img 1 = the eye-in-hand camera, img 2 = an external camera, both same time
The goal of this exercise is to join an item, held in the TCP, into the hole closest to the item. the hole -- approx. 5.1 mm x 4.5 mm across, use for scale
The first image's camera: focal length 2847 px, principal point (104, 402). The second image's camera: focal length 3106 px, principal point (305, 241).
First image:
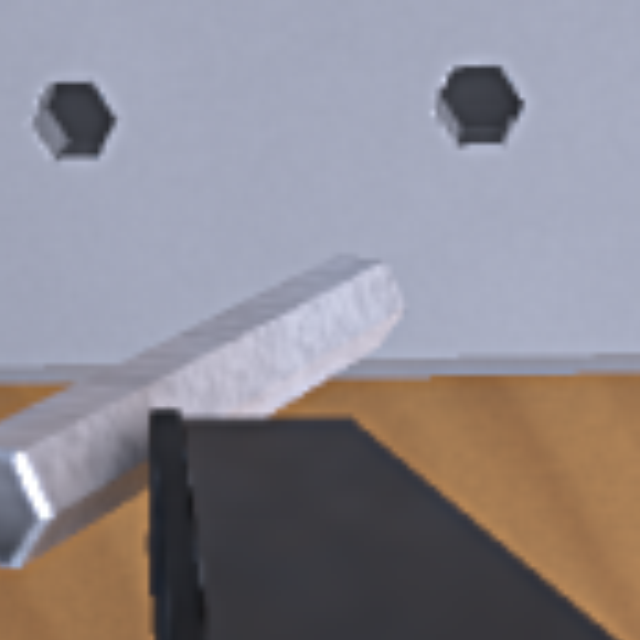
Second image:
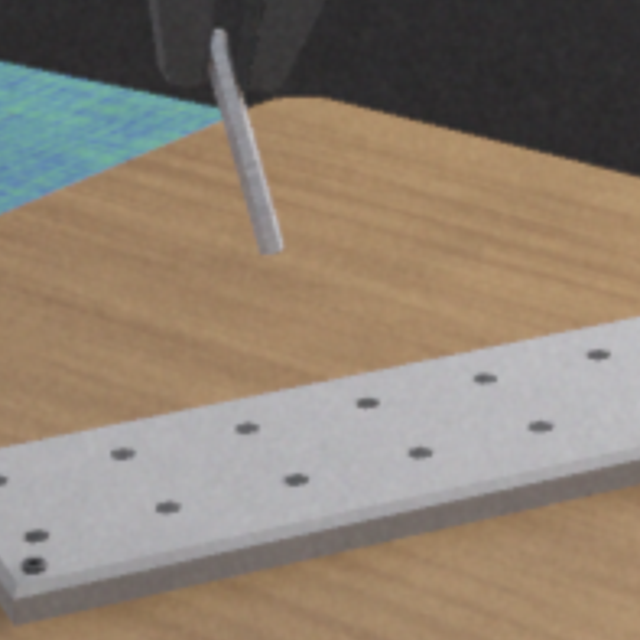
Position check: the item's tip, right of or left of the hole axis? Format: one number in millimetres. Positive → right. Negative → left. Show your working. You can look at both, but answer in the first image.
Tip at (360, 299), hole at (477, 106)
Gap along the axis ≈ 42.9 mm
Pushed straight in, it lands at (429, 109)
Its miss has a component of 47.2 px left
Scale that way ≈ 17.69 px/mm
Offset = 47.2 / 17.69 = 2.7 mm
Answer: -2.7
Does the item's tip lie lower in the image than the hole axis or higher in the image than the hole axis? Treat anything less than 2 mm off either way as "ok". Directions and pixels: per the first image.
ok
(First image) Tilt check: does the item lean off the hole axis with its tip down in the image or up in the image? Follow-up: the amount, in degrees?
Down, 5°
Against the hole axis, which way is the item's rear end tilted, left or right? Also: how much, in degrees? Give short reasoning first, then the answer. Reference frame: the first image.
Tip at (360, 299)
30 mm back along its center line: (97, 445)
If it were straight, that would be at (276, 530)
The difference has a component of 183.2 px left
At about 30.01 px/mm, that's 183.2 / 30.01 = 6.1 mm
Its rear end leans asin(6.1 / 30) = 12° that way, so its tip points right
Answer: Left, 12°
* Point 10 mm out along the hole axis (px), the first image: (467, 141)
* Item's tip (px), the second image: (272, 251)
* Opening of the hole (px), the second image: (295, 479)
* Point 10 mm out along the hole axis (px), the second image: (293, 426)
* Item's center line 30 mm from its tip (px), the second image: (225, 84)
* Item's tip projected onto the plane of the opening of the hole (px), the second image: (281, 483)
